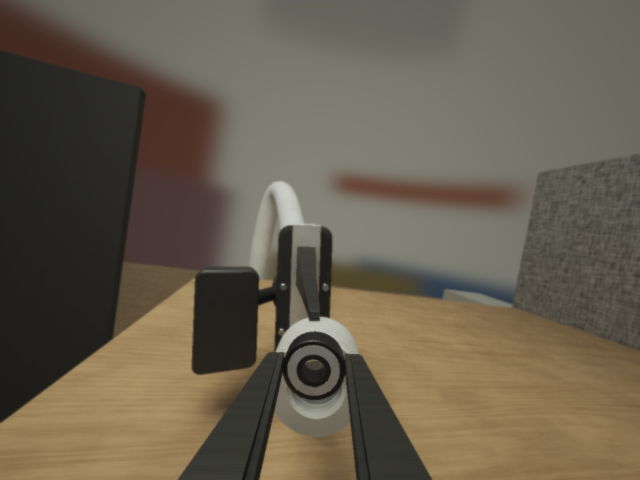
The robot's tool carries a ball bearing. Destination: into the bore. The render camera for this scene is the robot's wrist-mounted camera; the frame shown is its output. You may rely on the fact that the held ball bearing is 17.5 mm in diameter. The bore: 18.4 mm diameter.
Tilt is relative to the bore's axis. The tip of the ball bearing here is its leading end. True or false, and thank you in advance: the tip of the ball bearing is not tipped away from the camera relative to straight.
True
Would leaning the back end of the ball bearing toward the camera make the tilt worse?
No
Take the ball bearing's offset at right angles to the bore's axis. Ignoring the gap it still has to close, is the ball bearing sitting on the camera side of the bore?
Yes
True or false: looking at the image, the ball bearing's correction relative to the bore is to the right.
True
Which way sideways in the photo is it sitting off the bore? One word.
left
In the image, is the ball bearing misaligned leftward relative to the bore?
Yes
